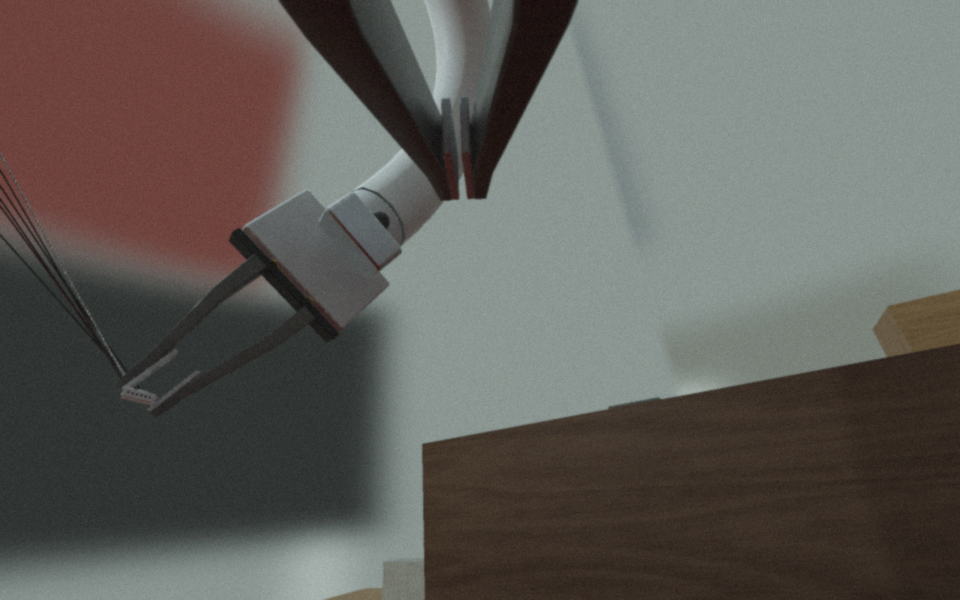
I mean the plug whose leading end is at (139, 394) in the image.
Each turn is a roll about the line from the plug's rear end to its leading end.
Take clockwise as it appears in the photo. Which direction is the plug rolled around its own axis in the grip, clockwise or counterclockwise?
counterclockwise
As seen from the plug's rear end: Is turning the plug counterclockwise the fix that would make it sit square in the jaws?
yes
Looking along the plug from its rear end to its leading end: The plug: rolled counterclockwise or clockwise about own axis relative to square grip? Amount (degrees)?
clockwise, 26°
